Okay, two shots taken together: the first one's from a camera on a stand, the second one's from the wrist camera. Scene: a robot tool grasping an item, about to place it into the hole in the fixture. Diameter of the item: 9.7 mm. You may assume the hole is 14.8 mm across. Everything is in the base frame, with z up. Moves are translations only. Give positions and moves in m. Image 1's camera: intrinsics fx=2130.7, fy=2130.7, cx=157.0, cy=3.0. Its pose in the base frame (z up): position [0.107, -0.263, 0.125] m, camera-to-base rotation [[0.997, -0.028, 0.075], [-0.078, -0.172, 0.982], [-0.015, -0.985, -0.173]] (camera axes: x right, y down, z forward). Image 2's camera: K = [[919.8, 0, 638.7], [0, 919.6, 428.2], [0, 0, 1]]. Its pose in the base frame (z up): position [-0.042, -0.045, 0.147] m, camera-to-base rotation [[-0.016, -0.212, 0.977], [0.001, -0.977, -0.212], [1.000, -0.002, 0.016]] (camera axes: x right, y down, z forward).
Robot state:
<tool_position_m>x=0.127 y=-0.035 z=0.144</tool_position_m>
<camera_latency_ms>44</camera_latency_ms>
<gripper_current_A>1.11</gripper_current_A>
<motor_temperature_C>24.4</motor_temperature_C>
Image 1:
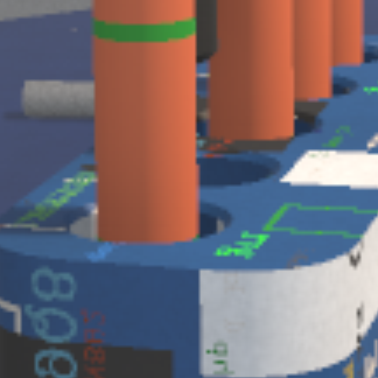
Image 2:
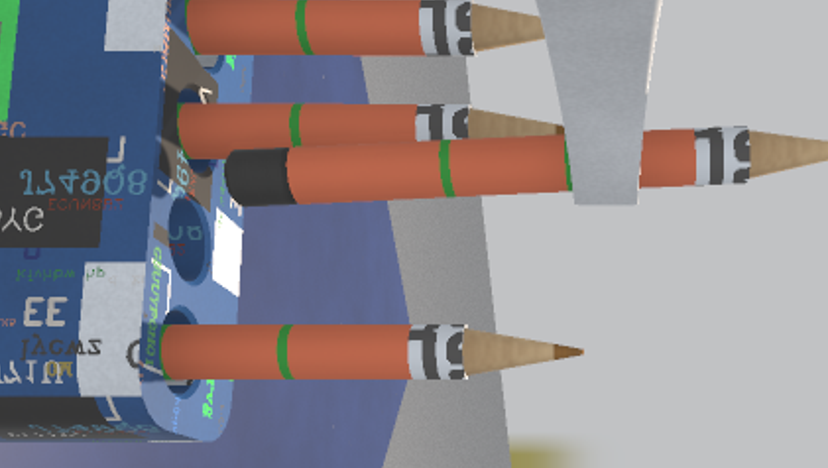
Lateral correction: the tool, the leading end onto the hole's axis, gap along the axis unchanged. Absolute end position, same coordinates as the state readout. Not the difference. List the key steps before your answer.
Now at x=0.127 y=-0.035 z=0.144
Move by x=0.002 y=-0.010 z=0.000
x: 0.127 + 0.002 = 0.129
y: -0.035 - 0.010 = -0.045
z: 0.144 + 0.000 = 0.144
Answer: x=0.129 y=-0.045 z=0.144

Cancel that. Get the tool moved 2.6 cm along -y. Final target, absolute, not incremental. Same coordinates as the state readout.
x=0.127 y=-0.061 z=0.144
